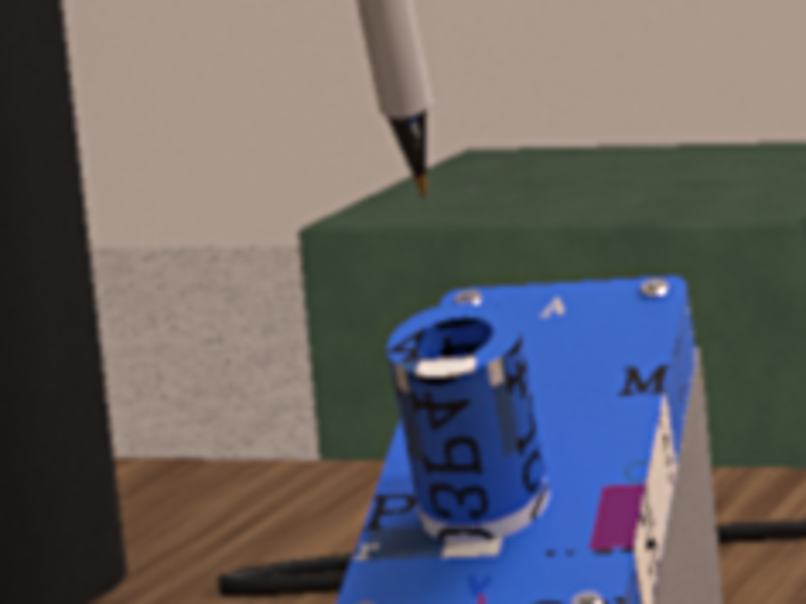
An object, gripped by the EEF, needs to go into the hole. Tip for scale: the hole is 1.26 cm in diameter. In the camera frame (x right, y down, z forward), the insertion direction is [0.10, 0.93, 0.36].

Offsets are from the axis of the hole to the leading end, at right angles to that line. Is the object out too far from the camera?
Yes

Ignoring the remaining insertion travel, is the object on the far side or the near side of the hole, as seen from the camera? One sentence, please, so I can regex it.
It is on the far side.

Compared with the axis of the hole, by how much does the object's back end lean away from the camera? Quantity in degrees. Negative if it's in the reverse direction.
0.7
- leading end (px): (424, 196)
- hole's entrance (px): (454, 337)
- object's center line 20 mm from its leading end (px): (400, 84)
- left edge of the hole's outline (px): (415, 345)
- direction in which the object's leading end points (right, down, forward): [0.13, 0.93, 0.35]
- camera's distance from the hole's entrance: 45.3 cm
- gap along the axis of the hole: 2.35 cm
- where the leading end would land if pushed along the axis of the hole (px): (446, 322)
